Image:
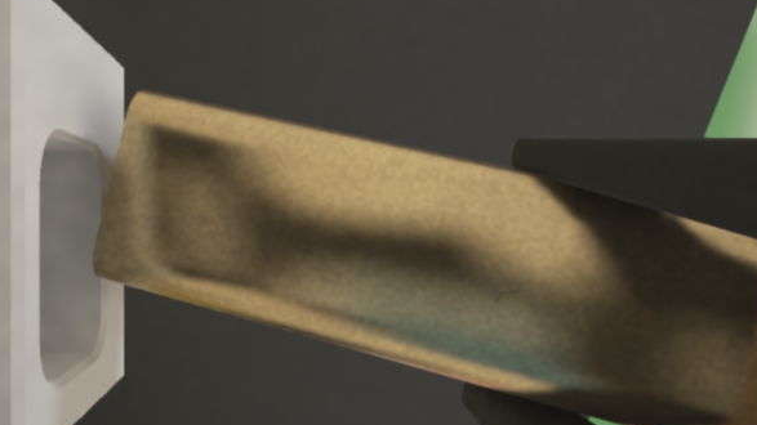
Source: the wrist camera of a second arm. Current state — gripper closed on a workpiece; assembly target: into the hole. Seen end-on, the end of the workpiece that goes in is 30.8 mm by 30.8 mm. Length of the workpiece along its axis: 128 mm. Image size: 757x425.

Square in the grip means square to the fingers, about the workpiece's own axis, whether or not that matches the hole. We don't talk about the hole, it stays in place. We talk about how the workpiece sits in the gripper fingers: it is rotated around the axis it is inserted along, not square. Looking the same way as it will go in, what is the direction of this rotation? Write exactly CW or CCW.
CW

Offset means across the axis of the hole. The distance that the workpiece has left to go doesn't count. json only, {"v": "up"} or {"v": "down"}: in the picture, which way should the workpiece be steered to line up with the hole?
{"v": "down"}

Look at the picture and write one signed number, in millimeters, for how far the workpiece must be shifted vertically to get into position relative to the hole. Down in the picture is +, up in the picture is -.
+10.8 mm

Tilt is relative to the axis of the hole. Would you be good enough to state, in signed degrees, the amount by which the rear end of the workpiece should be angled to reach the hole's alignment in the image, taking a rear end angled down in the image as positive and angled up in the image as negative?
-14°

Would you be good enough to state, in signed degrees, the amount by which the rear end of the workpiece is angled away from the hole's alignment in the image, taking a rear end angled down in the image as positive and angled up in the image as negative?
+14°

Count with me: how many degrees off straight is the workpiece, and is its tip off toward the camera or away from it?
7 degrees, away from the camera.

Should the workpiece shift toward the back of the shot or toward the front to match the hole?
Toward the front
